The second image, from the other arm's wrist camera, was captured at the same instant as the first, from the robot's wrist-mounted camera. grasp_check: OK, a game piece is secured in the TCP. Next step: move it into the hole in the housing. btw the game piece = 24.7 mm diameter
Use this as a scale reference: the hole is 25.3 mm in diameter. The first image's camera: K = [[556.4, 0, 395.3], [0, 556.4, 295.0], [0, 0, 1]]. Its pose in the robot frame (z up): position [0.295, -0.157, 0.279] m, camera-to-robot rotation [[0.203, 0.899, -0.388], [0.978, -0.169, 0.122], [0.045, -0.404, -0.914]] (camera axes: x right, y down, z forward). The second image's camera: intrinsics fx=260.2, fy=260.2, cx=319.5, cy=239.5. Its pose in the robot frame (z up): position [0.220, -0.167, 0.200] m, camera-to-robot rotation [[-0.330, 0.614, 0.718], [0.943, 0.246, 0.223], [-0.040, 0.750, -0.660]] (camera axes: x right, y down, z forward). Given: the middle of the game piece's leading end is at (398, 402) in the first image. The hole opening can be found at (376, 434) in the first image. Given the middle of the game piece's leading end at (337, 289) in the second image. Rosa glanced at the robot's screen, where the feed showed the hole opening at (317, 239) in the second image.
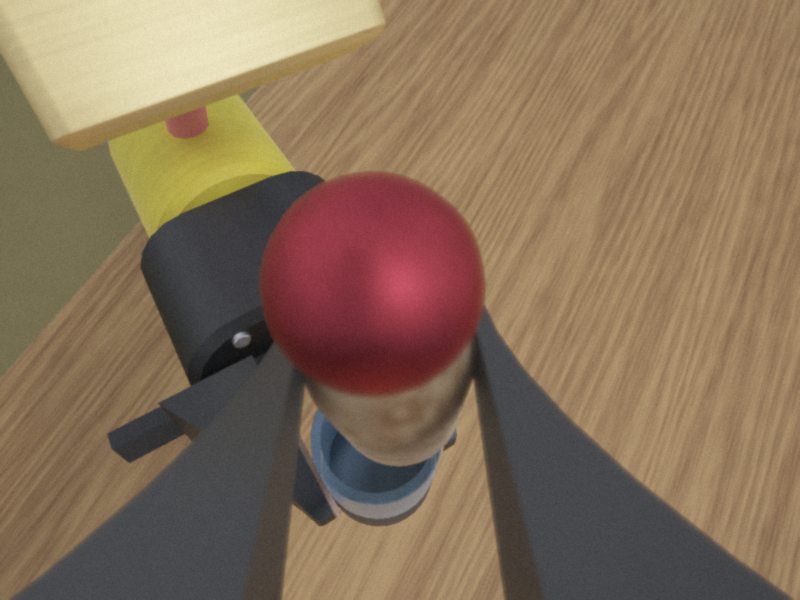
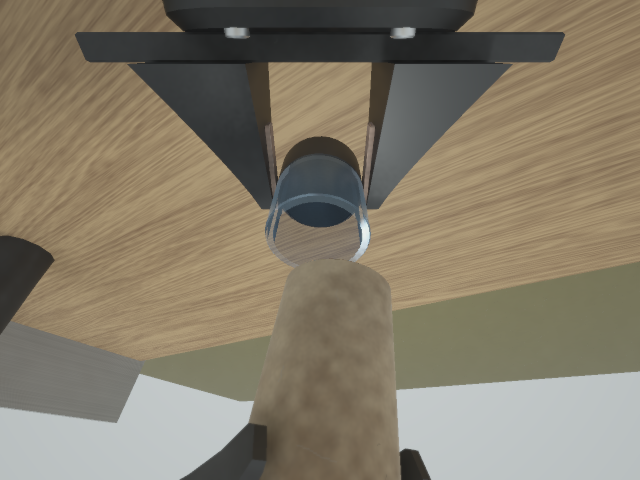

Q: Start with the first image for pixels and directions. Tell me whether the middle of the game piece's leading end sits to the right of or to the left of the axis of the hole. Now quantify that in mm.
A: right, 5.0 mm
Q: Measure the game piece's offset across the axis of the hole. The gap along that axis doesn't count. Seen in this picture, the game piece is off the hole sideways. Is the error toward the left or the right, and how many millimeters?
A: Toward the right, 5.0 mm
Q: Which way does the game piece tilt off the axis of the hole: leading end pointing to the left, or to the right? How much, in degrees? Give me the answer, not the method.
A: right, 3 degrees
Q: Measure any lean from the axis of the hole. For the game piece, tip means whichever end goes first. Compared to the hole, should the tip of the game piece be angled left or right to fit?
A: Left.
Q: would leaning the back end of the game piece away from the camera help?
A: yes
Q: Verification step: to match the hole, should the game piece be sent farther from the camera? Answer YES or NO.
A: NO
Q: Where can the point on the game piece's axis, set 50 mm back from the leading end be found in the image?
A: (381, 320)
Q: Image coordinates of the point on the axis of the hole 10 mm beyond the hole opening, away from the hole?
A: (375, 421)
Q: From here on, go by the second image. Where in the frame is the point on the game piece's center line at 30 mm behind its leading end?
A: (320, 450)
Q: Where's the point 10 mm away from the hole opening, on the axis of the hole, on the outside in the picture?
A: (316, 265)
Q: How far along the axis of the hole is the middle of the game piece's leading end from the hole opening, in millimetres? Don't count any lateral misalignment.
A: 16.7 mm
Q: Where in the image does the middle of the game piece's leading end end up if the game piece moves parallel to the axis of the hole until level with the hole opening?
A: (336, 241)
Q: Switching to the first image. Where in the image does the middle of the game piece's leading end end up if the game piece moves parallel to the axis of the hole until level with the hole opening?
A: (398, 426)
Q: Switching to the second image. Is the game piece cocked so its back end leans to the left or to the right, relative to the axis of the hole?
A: left
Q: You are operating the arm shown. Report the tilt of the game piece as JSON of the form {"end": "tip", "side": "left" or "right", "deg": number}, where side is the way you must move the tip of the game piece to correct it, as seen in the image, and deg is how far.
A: {"end": "tip", "side": "left", "deg": 6}
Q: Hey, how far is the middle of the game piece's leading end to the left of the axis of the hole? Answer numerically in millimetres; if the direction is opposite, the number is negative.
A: -5.3
